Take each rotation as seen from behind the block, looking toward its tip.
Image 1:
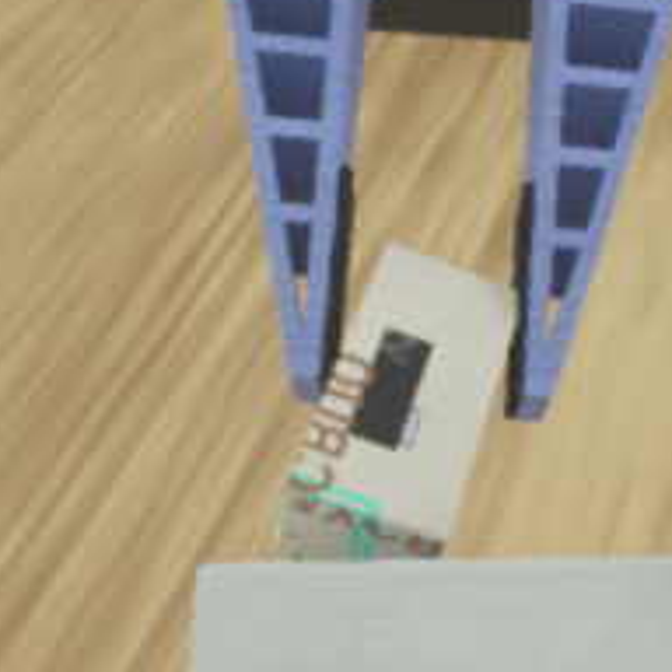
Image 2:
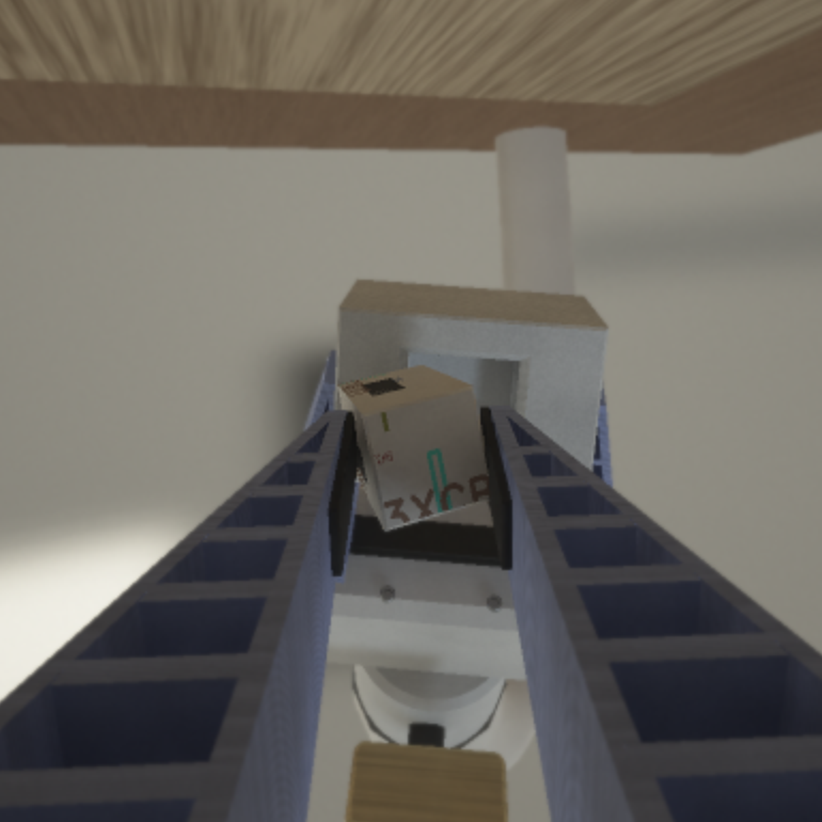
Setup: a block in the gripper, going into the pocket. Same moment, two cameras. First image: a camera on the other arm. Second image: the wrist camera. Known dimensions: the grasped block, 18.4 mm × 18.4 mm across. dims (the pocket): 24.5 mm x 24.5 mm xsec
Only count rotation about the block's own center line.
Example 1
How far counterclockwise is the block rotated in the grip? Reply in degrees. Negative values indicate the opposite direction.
10
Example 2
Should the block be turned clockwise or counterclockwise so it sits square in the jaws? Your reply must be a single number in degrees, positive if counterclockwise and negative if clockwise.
-10
